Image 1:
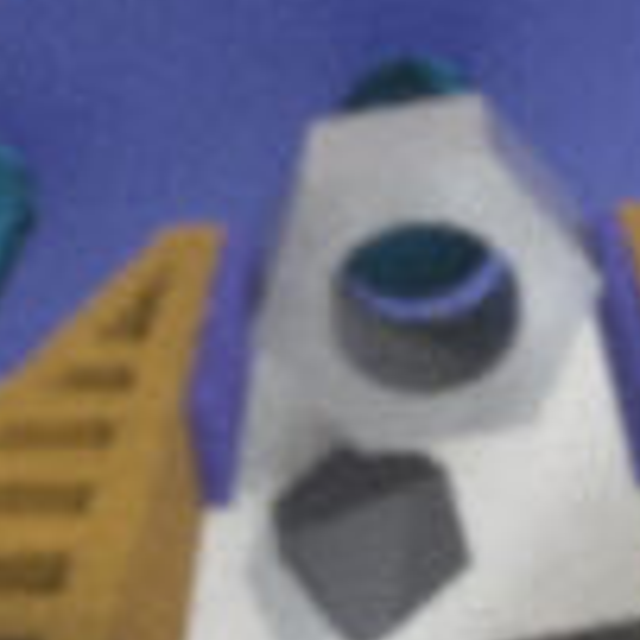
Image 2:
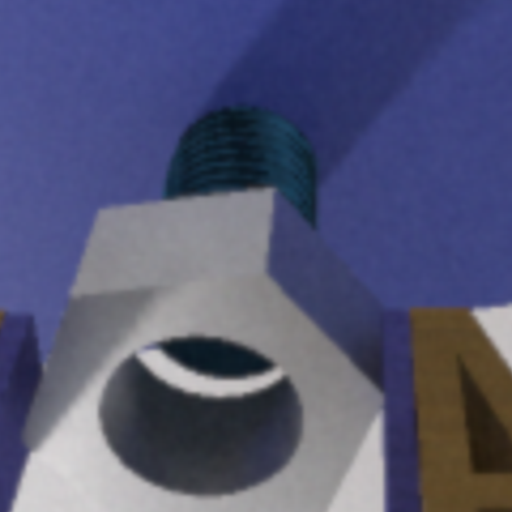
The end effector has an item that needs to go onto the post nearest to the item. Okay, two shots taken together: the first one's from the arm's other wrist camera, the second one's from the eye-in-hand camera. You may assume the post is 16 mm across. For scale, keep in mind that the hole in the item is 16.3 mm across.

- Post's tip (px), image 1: (412, 231)
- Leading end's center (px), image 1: (421, 238)
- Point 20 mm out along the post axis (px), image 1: (412, 340)
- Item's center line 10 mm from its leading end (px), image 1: (423, 290)
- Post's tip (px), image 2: (227, 314)
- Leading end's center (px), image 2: (217, 322)
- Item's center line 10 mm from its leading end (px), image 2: (206, 391)
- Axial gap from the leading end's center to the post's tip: 1.4 mm
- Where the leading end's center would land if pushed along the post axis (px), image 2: (218, 313)
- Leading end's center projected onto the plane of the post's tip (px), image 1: (421, 232)
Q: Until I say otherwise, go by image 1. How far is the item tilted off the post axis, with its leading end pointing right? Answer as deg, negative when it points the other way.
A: -1
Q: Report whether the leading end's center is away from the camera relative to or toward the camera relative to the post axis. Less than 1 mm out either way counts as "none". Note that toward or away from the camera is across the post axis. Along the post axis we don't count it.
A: none
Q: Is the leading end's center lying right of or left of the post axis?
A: Right
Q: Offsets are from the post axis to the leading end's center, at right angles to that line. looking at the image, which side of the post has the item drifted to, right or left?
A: right
